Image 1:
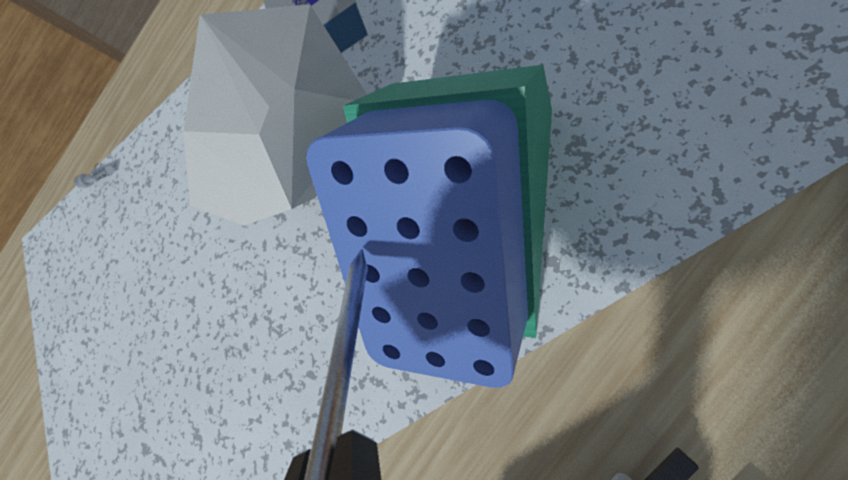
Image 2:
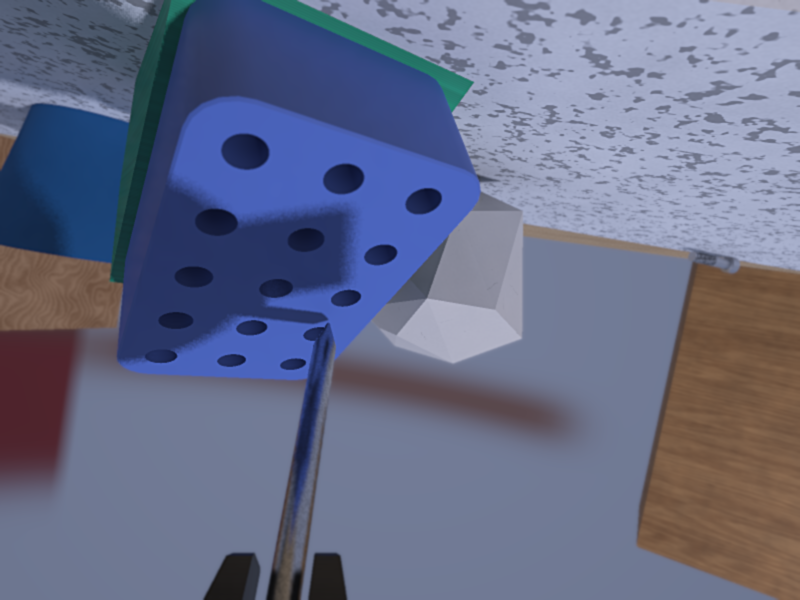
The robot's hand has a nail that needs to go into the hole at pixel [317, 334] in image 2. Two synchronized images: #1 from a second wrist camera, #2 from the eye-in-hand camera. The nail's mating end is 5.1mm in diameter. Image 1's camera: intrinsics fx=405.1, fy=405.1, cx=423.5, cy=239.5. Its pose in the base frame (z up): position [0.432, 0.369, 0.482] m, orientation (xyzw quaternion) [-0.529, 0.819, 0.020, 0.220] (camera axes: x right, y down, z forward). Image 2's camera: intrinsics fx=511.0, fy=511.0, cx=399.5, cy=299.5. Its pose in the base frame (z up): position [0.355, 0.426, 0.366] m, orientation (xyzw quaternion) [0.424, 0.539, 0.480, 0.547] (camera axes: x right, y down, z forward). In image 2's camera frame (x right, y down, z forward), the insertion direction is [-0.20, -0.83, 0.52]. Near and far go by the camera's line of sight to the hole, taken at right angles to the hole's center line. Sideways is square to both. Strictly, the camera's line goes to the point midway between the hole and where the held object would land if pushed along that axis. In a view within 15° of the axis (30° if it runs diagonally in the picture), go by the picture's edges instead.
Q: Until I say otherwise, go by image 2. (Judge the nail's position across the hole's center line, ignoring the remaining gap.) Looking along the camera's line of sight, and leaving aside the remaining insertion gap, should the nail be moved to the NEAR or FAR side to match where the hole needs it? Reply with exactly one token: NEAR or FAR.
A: FAR
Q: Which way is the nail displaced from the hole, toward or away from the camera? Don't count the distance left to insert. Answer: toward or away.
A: toward
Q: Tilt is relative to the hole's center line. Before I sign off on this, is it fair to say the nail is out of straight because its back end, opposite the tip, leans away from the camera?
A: No
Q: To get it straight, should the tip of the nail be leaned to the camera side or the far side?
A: Lean it 19° to the camera side.
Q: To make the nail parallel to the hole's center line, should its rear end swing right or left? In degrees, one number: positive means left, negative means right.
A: -12
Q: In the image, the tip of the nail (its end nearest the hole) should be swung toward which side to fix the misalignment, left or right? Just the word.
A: left
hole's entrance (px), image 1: x=356, y=226
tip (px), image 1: x=361, y=250
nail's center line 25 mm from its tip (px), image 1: x=349, y=316
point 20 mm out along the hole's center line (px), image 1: x=317, y=264
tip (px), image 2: x=328, y=323
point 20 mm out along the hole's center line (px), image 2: x=328, y=410
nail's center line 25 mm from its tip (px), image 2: x=314, y=407
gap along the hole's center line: 1.3 mm
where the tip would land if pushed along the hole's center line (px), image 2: x=327, y=319
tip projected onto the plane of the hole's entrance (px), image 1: x=363, y=247
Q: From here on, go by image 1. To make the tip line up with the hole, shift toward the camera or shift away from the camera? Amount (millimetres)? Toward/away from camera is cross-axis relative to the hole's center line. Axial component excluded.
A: 4.2 mm toward
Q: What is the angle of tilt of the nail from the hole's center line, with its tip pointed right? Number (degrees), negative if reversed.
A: -21
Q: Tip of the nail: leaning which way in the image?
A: Left
